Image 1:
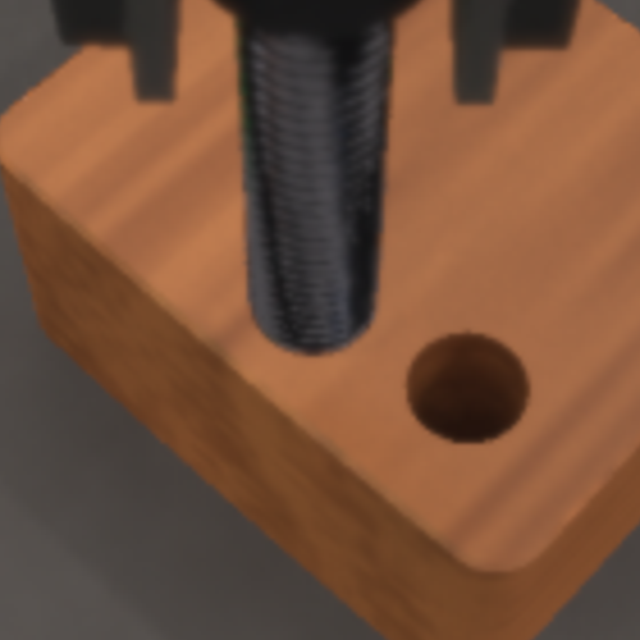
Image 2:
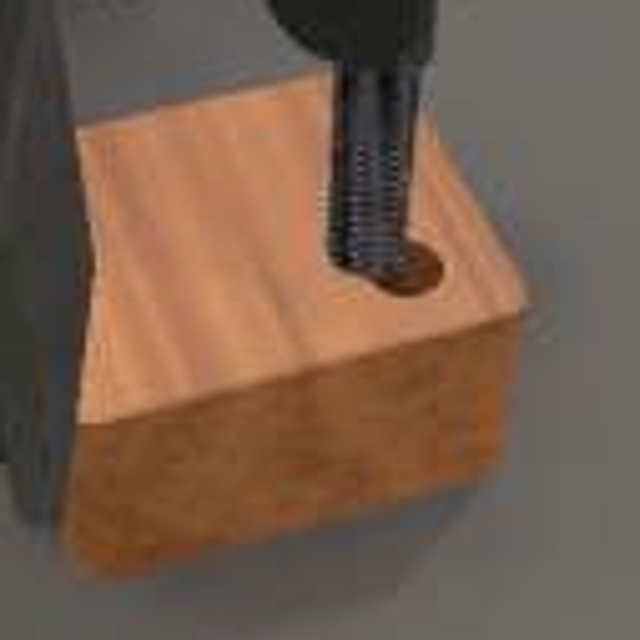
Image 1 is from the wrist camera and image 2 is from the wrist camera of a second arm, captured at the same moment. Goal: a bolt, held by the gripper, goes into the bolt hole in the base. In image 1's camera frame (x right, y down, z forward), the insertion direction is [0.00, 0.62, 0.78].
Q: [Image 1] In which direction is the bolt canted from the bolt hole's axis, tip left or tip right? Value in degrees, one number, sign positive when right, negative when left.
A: 0
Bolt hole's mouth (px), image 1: [467, 387]
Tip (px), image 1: [312, 301]
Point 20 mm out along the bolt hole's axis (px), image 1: [487, 271]
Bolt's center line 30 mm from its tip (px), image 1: [315, 77]
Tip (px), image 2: [365, 251]
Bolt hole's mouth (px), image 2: [404, 268]
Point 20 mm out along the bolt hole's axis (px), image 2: [414, 156]
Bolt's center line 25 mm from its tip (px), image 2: [375, 98]
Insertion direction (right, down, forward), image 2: [-0.04, 0.65, 0.76]
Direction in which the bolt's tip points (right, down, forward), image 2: [-0.04, 0.65, 0.76]
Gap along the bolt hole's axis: 14.8 mm
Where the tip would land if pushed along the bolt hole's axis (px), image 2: [359, 332]
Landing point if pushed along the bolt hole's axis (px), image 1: [311, 384]
